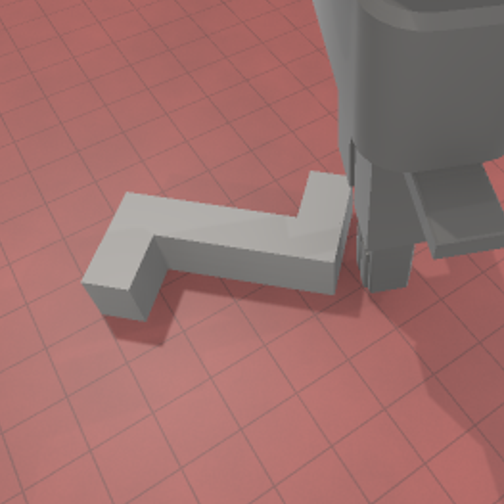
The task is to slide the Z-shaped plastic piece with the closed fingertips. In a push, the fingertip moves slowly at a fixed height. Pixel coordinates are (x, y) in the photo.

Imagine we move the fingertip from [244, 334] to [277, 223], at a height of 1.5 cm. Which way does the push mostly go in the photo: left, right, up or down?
up

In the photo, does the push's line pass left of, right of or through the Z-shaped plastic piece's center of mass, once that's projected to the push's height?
Right of it

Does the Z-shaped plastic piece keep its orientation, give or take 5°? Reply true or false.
false
